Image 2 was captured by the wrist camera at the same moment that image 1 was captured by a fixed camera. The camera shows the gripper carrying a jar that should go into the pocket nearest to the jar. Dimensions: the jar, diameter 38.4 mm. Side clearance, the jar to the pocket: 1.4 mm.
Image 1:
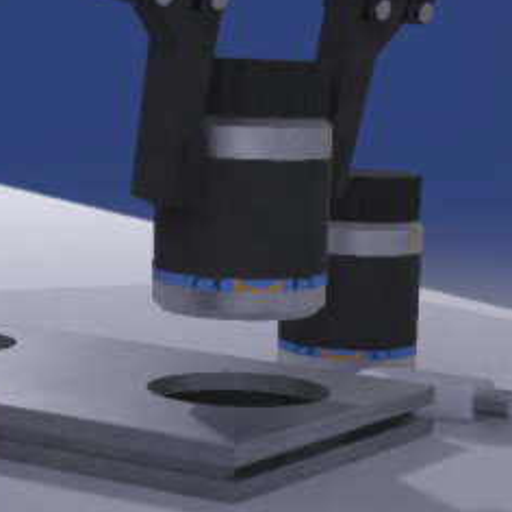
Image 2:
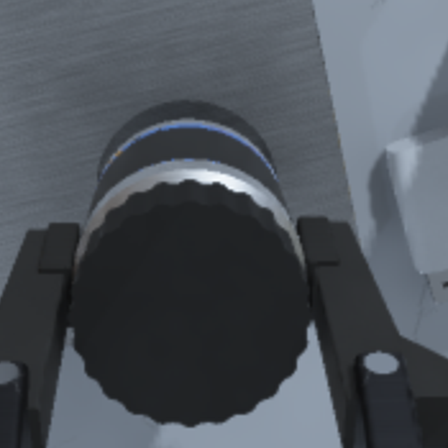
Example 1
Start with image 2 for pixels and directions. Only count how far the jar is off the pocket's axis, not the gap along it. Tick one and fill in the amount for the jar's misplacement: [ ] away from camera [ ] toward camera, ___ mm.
Toward camera, 1.3 mm

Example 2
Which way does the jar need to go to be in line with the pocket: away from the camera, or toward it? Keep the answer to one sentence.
It needs to go away from the camera.

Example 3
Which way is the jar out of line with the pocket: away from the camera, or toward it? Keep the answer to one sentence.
It is out of line toward the camera.
